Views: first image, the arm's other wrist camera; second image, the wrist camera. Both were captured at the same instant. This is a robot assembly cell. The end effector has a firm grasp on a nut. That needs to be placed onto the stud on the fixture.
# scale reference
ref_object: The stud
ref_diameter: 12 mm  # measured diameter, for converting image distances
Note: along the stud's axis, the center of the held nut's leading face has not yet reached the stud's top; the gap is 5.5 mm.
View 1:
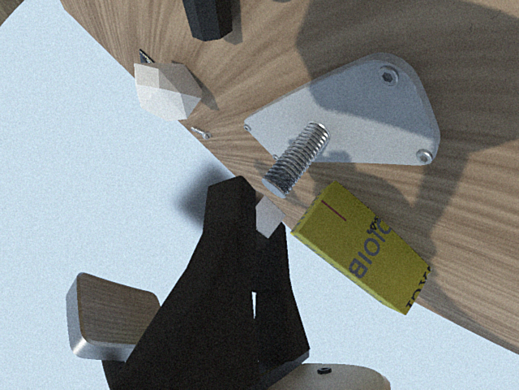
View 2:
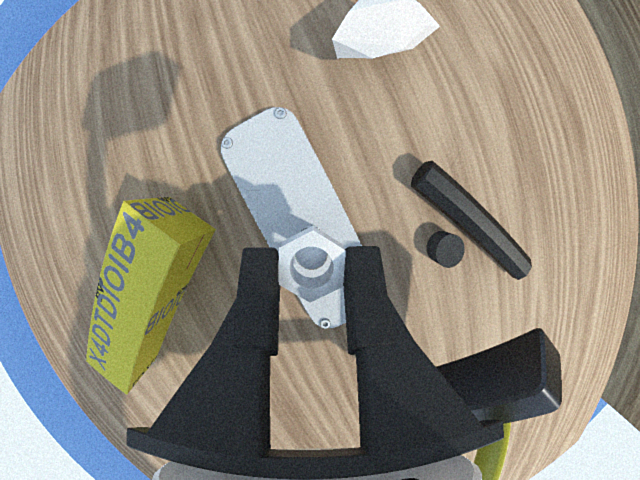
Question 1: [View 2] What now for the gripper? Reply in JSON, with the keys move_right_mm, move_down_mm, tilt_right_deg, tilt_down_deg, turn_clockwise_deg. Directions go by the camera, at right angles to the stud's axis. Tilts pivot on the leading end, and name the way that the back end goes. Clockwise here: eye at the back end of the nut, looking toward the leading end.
{"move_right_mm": 0.0, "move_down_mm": -0.2, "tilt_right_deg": 0, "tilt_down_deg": 0, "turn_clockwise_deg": 0}
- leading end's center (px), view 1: (264, 200)
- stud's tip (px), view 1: (272, 189)
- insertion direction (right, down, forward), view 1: [0.62, -0.77, 0.16]
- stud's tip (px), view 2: (311, 254)
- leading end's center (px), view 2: (311, 258)
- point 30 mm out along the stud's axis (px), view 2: (311, 284)
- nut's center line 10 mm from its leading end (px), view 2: (311, 267)
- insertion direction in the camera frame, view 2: [-0.04, -0.18, 0.98]
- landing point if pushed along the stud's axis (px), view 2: (311, 254)
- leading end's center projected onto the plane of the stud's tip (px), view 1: (273, 189)
